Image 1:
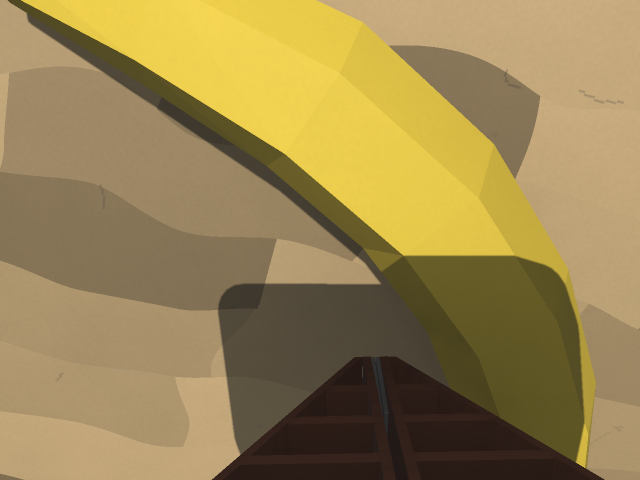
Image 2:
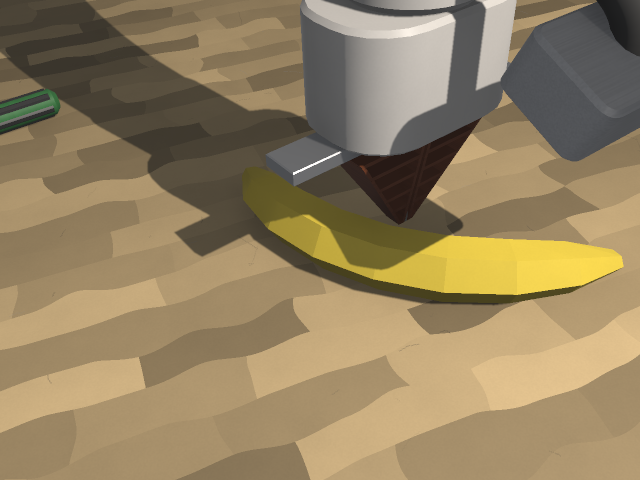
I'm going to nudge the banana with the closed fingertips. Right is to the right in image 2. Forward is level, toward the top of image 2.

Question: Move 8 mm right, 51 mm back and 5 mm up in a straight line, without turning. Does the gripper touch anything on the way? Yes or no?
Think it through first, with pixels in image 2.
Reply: Path of the gripper's tip: (399, 216) to (430, 286)
Height above the table: 13 mm to 19 mm
After 10 mm, a finger hits the banana at (398, 227).
Answer: Yes
